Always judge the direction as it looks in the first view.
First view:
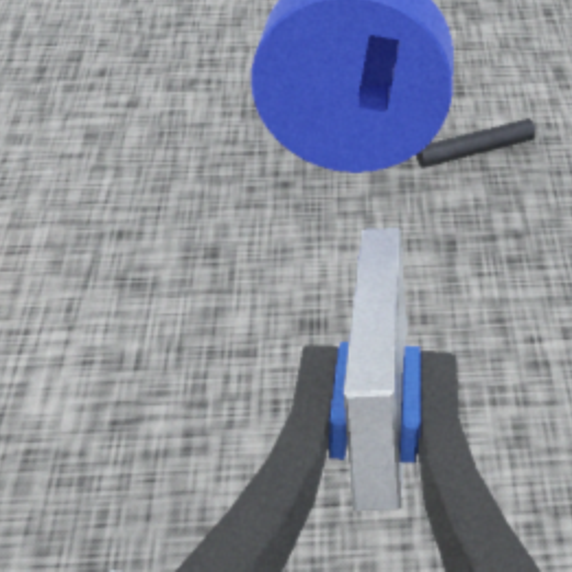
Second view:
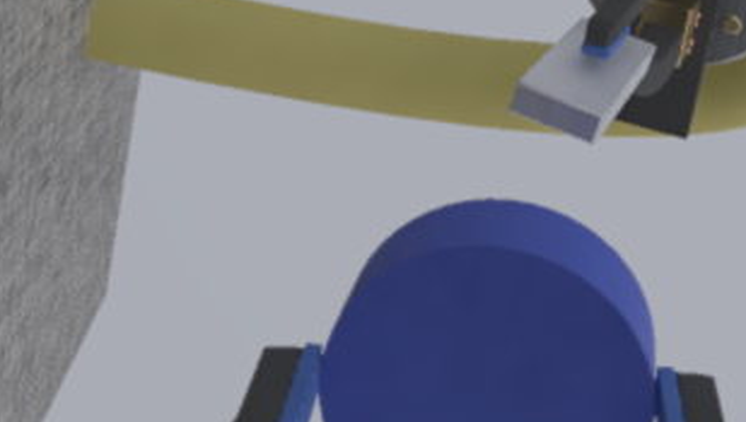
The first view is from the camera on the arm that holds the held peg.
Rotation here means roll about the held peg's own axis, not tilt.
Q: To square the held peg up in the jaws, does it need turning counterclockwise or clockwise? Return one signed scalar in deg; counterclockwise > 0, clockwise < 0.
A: -7
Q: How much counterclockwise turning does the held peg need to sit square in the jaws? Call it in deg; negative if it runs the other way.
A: -7
